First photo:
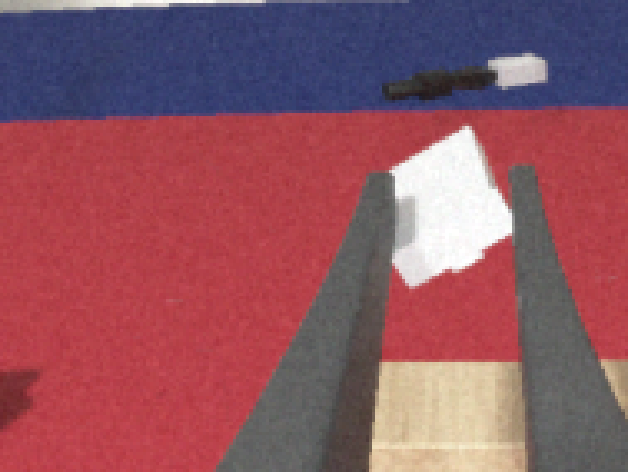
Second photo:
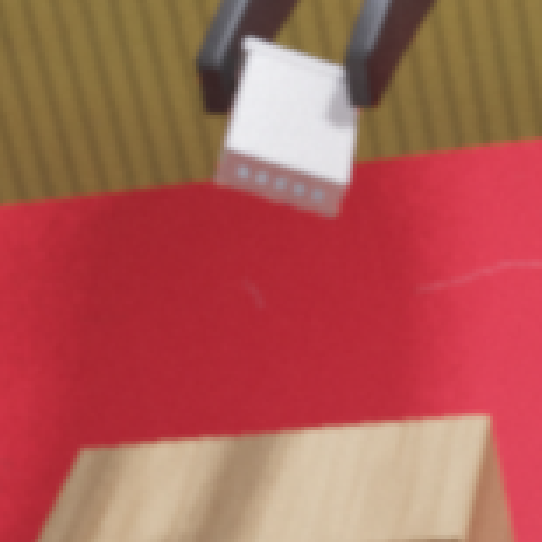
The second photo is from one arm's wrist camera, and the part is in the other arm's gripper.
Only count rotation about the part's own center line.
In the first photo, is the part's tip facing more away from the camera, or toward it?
Away
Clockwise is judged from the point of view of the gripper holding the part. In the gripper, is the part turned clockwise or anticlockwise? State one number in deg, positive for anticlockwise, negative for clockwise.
+26
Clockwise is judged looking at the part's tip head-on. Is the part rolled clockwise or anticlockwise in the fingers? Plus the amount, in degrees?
Clockwise, 26°
